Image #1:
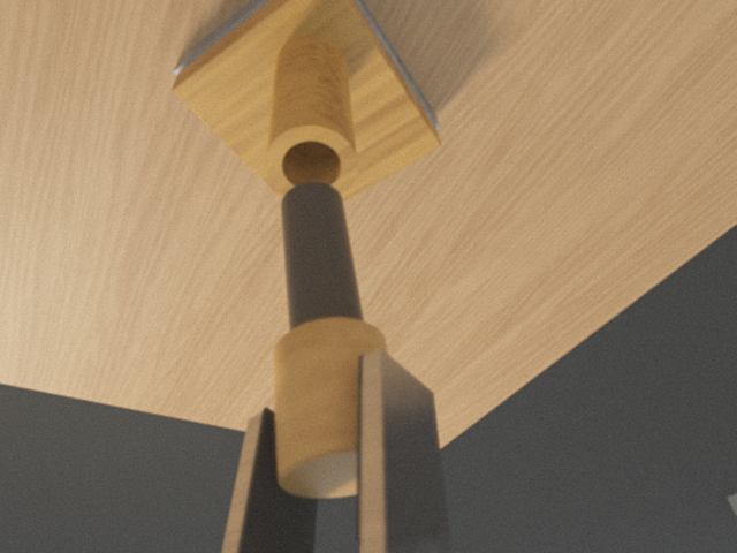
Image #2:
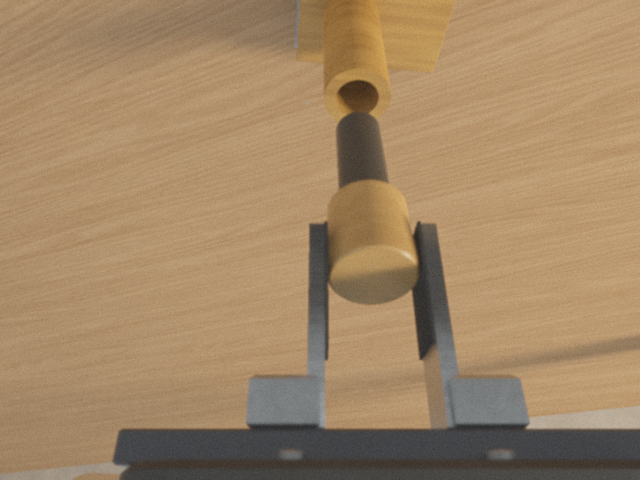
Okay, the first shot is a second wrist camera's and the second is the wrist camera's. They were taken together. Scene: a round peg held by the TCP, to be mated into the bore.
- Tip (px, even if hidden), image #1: [311, 201]
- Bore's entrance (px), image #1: [311, 166]
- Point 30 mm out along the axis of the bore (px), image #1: [311, 247]
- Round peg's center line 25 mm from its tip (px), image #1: [322, 285]
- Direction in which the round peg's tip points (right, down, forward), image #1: [-0.15, -0.77, 0.62]
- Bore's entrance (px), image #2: [357, 98]
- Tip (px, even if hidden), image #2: [357, 128]
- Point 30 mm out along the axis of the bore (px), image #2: [362, 158]
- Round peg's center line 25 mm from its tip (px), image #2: [362, 175]
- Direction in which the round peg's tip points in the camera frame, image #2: [0.00, -0.71, 0.70]
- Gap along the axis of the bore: 15.2 mm
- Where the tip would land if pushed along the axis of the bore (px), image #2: [355, 100]
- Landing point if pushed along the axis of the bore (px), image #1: [311, 163]
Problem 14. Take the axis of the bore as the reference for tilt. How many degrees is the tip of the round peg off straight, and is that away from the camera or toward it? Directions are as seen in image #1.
5.2°, toward the camera
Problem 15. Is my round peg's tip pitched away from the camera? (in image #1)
No.
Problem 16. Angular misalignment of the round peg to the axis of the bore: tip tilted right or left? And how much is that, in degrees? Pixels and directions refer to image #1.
4.8 degrees left
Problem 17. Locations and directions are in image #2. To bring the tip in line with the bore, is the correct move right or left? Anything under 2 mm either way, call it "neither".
neither
